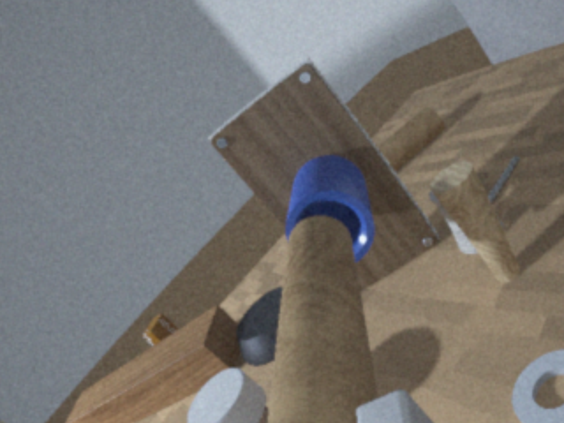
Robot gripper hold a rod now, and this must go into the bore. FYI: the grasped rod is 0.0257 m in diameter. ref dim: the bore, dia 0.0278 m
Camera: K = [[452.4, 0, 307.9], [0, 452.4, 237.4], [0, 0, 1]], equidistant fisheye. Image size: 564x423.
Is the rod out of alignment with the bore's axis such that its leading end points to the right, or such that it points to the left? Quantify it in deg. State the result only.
left, 2 degrees

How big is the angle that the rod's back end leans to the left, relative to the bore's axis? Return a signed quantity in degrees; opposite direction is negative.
-2

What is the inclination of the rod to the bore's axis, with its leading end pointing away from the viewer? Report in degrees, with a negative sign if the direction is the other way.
+3

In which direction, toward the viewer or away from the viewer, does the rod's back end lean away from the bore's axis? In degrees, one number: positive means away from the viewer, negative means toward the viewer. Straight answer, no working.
-3

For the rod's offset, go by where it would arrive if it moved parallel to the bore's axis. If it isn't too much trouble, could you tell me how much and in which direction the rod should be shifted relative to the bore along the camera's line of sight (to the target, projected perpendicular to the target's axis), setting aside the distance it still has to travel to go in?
2 mm away from the camera

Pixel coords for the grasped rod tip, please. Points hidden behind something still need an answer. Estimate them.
[320, 245]

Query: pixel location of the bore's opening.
[330, 232]

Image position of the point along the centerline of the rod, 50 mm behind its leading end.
[321, 316]

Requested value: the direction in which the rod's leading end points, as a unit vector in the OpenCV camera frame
[0.01, -0.42, 0.91]

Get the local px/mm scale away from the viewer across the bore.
2.1

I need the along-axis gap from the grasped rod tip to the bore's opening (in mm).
15 mm

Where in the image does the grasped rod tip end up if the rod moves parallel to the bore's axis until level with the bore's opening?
[320, 228]
